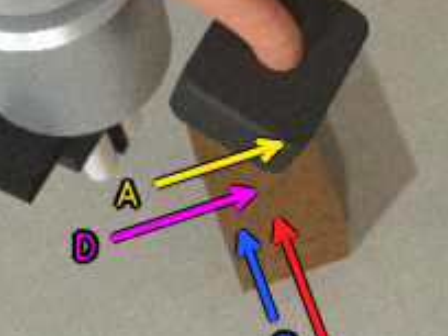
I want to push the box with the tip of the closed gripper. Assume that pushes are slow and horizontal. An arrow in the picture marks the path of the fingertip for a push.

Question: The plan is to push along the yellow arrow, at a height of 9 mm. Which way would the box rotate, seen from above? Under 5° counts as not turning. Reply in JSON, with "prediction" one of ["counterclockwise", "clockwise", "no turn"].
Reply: {"prediction": "clockwise"}
